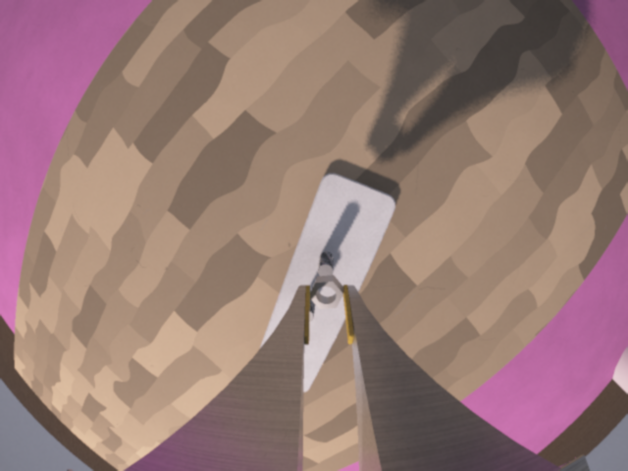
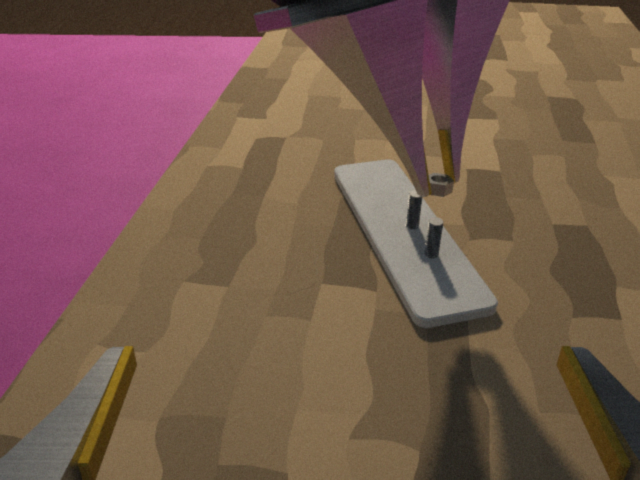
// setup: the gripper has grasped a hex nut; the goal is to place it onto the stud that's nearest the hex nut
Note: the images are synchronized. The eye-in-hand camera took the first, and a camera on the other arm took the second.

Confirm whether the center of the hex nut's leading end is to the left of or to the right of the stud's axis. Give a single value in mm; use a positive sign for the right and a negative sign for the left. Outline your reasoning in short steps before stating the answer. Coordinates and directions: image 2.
Leading end at [437, 190], stud at [436, 221]
Gap along the axis ≈ 14.0 mm
Pushed straight on, it lands at [433, 220]
Its miss has a component of 2.8 px to the left
Scale that way ≈ 2.56 px/mm
Offset = 2.8 / 2.56 = 1.1 mm
Answer: -1.1
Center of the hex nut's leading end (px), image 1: [327, 288]
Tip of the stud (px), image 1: [325, 271]
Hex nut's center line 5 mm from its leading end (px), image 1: [326, 295]
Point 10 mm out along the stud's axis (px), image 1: [325, 281]
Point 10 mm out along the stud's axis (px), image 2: [439, 199]
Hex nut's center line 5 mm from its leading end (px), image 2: [439, 179]
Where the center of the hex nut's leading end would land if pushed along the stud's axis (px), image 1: [327, 273]
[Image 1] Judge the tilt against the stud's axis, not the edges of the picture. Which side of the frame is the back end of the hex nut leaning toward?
Left
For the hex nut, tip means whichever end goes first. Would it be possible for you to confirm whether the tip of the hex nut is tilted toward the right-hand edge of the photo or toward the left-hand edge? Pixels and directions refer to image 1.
It is tilted toward the right-hand edge.
